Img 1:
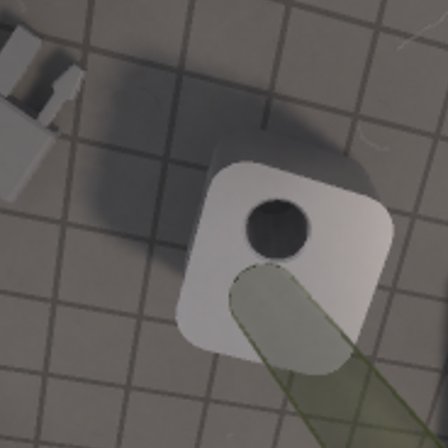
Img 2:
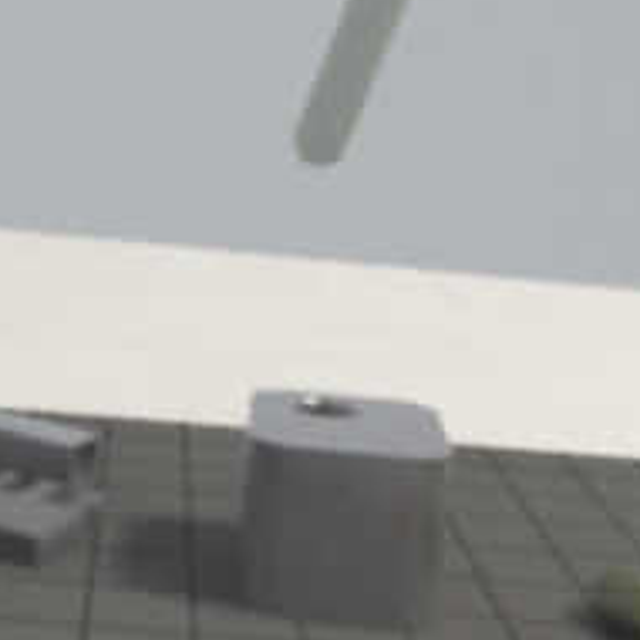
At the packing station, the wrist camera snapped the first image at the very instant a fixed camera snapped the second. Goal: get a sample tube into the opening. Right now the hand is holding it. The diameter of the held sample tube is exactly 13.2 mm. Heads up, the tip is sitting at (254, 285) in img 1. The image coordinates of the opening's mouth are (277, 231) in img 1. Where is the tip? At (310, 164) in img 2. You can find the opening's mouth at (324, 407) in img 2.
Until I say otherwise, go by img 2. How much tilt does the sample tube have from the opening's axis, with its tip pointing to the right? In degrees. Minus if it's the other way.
-17

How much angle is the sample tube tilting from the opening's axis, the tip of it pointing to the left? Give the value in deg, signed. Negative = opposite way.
17

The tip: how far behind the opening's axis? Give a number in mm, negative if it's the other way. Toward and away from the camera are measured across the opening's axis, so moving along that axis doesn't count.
6.5

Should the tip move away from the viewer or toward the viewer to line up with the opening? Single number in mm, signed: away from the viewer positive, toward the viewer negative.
-6.5
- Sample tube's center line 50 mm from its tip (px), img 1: (365, 428)
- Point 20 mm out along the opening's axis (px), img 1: (280, 258)
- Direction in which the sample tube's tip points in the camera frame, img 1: [-0.44, -0.46, 0.77]
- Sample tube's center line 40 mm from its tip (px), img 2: (371, 16)
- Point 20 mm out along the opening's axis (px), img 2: (331, 329)
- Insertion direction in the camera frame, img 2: [-0.07, 0.99, 0.11]
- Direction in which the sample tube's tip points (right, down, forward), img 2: [-0.36, 0.93, 0.11]
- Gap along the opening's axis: 60.1 mm
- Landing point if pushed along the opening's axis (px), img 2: (291, 397)
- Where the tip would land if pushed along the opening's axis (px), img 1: (252, 196)
